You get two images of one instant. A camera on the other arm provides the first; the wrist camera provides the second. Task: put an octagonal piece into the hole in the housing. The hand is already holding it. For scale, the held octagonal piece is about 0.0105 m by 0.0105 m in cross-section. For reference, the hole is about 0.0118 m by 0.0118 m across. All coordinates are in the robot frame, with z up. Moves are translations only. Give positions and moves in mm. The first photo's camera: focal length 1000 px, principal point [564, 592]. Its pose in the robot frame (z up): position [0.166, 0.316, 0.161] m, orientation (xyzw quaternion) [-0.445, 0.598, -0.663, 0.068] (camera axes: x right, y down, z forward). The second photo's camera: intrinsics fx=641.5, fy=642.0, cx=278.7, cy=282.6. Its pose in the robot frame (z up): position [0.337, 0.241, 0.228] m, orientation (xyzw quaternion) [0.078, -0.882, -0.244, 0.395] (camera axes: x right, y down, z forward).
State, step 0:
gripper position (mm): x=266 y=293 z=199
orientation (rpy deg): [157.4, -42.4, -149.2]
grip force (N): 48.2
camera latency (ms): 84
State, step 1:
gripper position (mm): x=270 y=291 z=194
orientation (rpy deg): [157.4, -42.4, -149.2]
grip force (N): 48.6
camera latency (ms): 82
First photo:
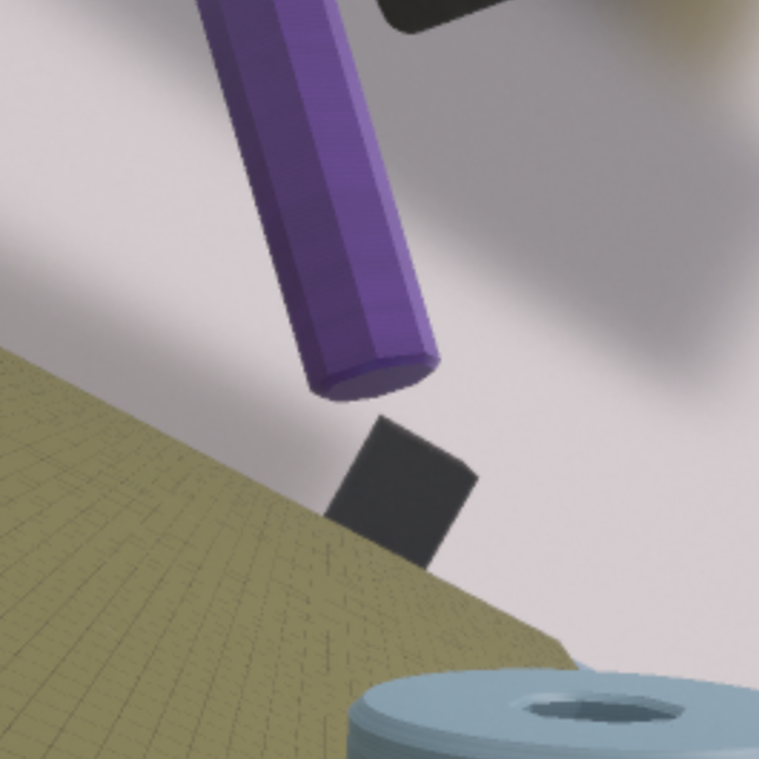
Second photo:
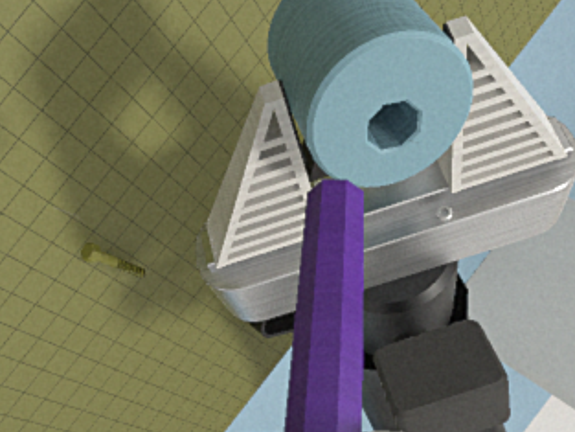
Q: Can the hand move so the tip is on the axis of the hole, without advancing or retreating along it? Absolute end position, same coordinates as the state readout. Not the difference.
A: x=252 y=285 z=204

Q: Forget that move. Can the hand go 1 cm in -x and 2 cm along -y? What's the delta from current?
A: x=-10 y=-20 z=0
